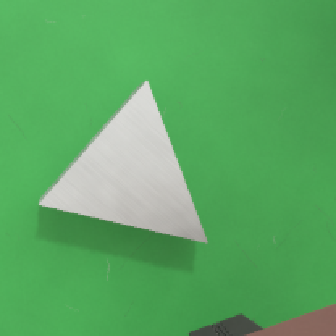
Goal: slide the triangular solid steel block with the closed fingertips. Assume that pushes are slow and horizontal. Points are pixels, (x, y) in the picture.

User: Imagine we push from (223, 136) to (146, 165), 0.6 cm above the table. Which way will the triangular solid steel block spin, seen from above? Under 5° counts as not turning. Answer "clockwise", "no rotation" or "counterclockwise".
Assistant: no rotation
